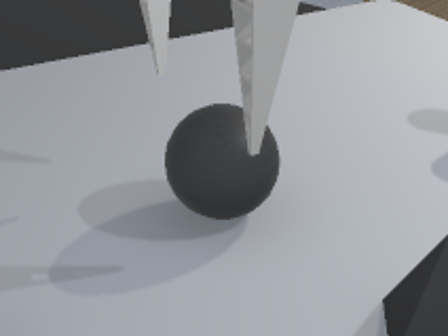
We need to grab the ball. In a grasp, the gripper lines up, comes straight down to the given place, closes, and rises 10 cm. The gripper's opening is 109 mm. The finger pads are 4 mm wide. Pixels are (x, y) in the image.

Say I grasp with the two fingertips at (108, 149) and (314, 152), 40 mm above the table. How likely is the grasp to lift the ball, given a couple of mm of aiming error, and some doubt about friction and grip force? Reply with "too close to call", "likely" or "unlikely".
too close to call
